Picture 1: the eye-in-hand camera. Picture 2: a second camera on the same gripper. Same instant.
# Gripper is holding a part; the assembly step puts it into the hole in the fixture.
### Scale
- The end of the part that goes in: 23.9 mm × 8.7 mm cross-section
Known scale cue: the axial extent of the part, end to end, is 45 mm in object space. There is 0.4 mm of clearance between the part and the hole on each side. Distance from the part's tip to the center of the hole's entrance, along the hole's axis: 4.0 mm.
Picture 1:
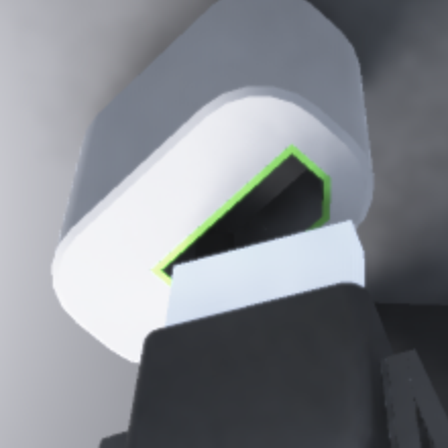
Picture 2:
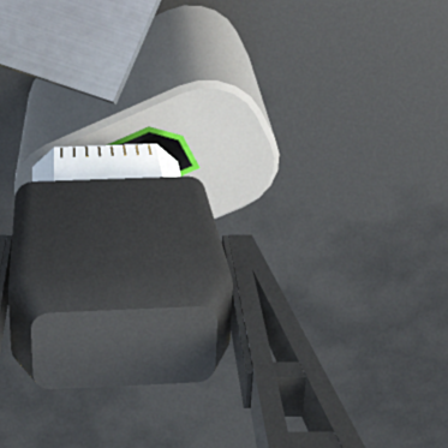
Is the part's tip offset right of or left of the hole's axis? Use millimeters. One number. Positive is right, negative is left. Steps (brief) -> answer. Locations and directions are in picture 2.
Tip at [105, 168], hole at [116, 172]
Gap along the axis ≈ 4.0 mm
Pushed straight in, it lands at [105, 155]
Its miss has a component of 10.8 px left
Scale that way ≈ 5.87 px/mm
Offset = 10.8 / 5.87 = 1.8 mm
Answer: -1.8

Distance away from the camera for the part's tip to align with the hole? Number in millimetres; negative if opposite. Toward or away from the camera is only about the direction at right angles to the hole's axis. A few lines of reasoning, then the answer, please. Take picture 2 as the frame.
Picture 2: tip at [105, 168], hole at [116, 172]
Picture 1: tip at [272, 268], hole at [250, 234]
Let g be the gap along the axis, d the offset away from picture 2's camera, and s the offset to the right in picture 2
s ≈ -1.8 mm
In picture 2 it looks -0.7 mm out along the axis: 0.53 g + 0.85 d + 0.01 s = -0.7
In picture 1 it looks 4.2 mm out along the axis: 0.53 g - 0.79 d + 0.3 s = 4.2
Solving: g = 4.0 mm, d = -3.3 mm
Answer: 3.3

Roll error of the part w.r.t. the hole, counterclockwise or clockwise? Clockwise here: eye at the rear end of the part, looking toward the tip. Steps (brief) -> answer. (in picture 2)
Across its tip, its midline runs from [32, 170] to [176, 165]
Matched to the hole, that would run from [41, 198] to [169, 137]
So it's rolled about 26° clockwise
Answer: clockwise

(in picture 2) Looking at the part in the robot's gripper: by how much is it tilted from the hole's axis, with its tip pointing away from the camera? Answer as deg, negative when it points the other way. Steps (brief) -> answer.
If it were straight, the part would be seen about 32° from end-on
It's seen about 29° from end-on
Its rear end leans 32 - 29 = 3° towards the camera, so its tip points away from the camera
Answer: 3
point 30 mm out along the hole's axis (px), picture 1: [247, 378]
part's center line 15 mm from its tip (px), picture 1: [268, 346]
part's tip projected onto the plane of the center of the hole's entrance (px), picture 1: [272, 251]

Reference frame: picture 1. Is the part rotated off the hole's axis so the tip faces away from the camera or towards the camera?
towards

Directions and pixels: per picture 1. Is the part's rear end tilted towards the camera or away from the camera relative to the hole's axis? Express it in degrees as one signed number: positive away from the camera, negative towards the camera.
4
